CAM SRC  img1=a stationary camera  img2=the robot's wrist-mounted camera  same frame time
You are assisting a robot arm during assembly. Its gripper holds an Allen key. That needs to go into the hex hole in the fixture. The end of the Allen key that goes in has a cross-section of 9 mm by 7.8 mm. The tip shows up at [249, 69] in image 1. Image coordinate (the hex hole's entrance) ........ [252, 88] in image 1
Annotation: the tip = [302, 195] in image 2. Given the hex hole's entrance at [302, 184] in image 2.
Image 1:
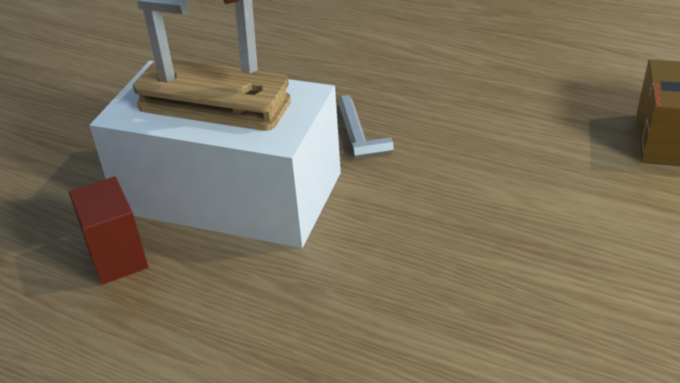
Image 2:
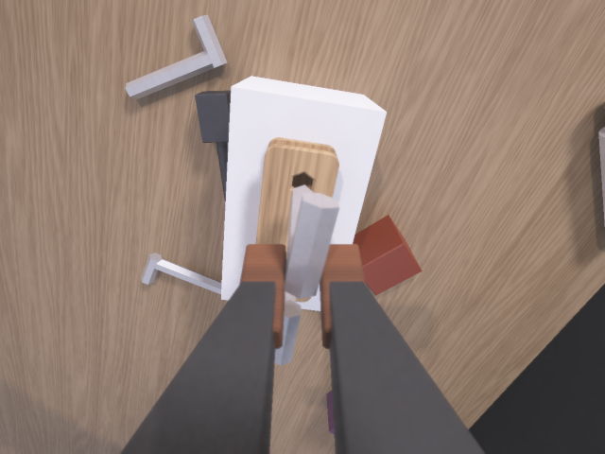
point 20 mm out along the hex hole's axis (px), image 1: [247, 53]
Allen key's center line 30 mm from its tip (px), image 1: [244, 13]
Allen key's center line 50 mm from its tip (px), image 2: [303, 266]
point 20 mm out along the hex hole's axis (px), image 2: [302, 205]
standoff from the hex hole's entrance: 11 mm
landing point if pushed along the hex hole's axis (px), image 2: [302, 185]
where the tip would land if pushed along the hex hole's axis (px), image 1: [252, 88]
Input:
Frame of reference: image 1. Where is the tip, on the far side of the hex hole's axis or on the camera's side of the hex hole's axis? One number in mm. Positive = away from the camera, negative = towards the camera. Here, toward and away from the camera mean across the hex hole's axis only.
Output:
0
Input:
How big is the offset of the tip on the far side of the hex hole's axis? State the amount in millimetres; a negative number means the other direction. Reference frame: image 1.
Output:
0
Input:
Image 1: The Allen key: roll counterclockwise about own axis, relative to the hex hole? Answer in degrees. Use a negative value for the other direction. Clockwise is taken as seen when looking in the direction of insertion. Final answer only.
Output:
-3
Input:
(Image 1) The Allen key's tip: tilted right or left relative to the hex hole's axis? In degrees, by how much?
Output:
left, 3°
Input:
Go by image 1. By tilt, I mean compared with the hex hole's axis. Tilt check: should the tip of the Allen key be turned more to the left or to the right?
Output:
right
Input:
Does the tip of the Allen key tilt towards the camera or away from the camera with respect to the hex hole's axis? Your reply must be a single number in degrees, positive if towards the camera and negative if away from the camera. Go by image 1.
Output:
-1
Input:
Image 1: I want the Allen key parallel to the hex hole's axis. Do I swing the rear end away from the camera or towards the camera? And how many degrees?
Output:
away, 1°
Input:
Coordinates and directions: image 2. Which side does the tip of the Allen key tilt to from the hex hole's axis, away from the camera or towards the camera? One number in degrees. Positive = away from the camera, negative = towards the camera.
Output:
3
